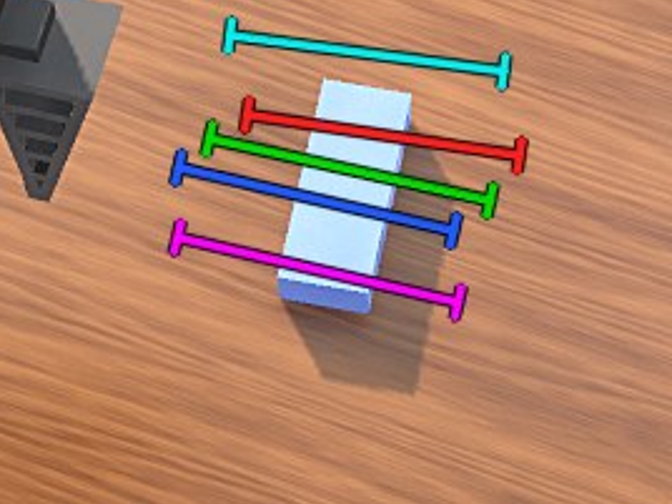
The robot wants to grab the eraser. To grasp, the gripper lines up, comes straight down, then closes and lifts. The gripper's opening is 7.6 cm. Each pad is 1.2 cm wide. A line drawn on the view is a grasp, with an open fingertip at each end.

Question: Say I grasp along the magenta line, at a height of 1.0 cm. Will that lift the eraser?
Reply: Yes
